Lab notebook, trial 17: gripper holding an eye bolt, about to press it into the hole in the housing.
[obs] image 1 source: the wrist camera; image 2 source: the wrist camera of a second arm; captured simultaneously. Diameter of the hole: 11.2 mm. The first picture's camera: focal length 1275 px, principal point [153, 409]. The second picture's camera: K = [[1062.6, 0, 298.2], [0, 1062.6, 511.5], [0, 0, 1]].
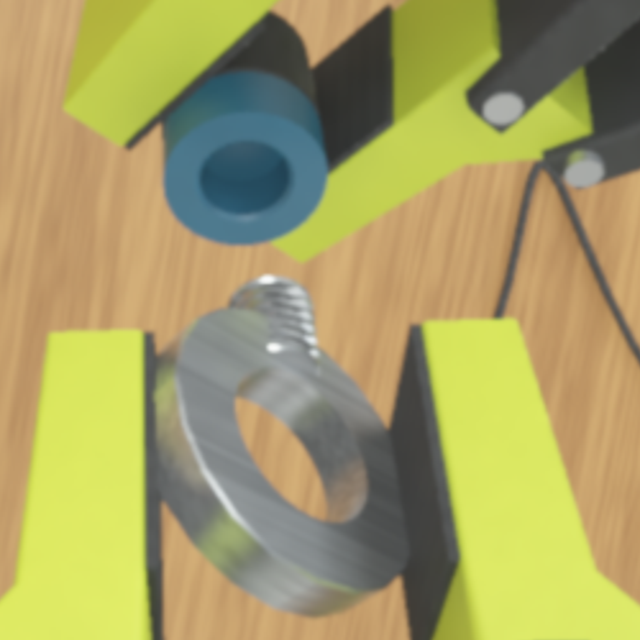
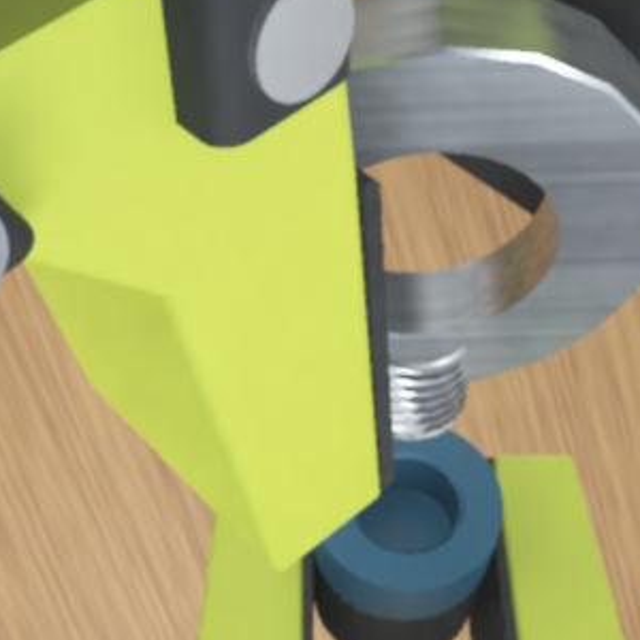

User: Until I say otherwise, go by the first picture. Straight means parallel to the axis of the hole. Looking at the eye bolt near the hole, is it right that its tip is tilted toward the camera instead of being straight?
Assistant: Yes
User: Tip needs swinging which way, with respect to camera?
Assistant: Away from the camera.
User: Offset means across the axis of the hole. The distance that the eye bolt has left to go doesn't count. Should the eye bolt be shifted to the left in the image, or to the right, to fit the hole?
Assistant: It should be shifted to the left.
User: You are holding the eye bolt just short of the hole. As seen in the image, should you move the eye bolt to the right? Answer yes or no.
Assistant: No
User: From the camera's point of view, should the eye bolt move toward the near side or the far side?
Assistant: Toward the near side.
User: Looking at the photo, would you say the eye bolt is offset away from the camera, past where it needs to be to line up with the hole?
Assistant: Yes
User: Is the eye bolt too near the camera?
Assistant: No
